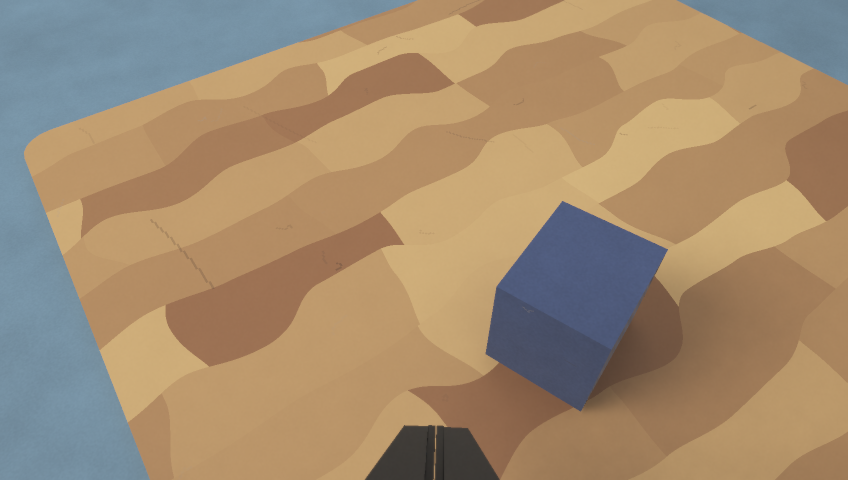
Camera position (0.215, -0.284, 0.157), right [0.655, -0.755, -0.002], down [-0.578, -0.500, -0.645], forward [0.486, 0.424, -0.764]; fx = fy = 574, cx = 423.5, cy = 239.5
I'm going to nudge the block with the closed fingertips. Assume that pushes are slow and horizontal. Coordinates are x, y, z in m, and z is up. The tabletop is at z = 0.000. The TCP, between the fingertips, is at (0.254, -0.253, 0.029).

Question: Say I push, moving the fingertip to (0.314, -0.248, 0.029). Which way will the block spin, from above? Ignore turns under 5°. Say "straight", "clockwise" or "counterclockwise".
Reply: clockwise

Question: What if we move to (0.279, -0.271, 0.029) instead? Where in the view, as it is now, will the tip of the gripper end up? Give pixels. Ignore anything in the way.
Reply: (564, 408)

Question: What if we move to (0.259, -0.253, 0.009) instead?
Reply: (447, 448)

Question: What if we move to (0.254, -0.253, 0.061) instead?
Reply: (438, 366)

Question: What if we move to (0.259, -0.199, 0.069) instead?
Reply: (265, 188)

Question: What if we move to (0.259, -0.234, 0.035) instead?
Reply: (388, 358)

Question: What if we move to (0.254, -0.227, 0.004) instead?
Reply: (363, 408)

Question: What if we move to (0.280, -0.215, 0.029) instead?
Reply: (392, 278)
